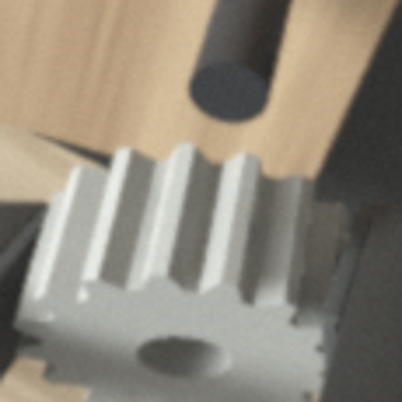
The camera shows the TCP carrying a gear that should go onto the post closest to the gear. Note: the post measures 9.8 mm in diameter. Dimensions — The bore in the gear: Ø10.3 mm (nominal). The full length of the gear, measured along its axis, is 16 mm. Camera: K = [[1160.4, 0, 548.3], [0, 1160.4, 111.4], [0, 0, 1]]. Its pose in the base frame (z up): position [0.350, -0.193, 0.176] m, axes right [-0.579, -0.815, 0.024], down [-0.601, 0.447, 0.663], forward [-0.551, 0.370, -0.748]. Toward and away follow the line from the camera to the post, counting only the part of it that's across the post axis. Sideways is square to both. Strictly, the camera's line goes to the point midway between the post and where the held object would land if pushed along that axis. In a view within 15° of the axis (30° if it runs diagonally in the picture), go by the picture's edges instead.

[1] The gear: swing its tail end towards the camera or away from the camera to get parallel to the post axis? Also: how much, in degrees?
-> Towards, 9 degrees
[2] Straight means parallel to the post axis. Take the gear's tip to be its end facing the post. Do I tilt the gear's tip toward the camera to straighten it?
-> No.
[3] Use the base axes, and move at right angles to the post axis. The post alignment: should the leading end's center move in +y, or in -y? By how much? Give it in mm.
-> -y, 8 mm
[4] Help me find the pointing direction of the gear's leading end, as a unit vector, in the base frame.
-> [0.13, -0.10, -0.99]
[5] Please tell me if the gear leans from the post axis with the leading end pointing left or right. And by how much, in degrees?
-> Left, 3 degrees
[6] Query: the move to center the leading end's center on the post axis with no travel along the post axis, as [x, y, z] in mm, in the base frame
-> [7.7, -7.9, 0.0]
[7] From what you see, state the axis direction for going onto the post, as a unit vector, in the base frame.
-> [0.00, 0.00, -1.00]
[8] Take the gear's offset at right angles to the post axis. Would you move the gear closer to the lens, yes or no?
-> Yes
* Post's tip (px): (228, 94)
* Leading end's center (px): (208, 233)
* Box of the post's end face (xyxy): [188, 63, 269, 123]
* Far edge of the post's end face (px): (221, 122)
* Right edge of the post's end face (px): (268, 104)
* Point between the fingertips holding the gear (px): (216, 240)
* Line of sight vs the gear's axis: 58 degrees
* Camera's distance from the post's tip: 14.7 cm
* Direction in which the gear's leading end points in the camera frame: [-0.02, -0.78, 0.63]
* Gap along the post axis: 13 mm
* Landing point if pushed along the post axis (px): (228, 158)
